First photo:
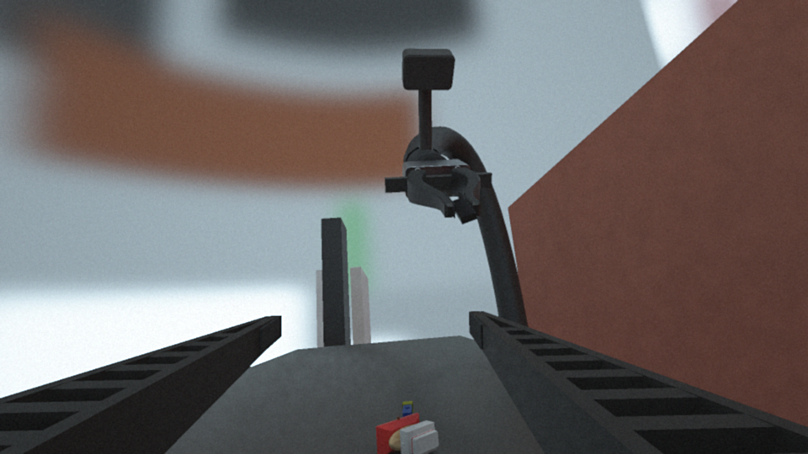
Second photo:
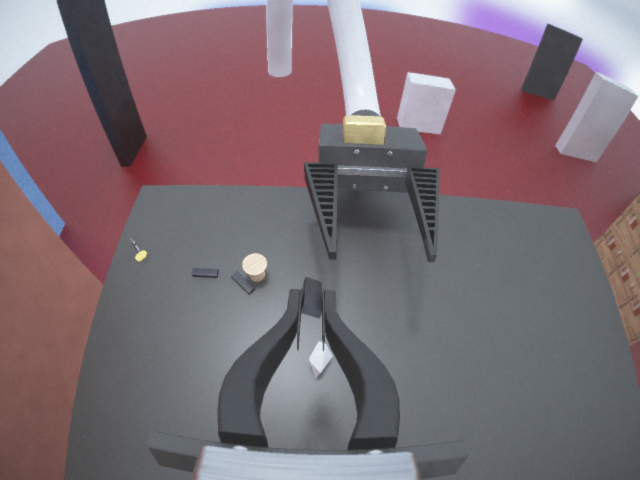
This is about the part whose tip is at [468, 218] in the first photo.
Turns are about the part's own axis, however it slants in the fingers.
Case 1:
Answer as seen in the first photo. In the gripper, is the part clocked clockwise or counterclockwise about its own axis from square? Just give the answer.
counterclockwise
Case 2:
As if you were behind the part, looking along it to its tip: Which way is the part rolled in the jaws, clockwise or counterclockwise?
clockwise
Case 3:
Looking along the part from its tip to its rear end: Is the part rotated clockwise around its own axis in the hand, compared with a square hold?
no
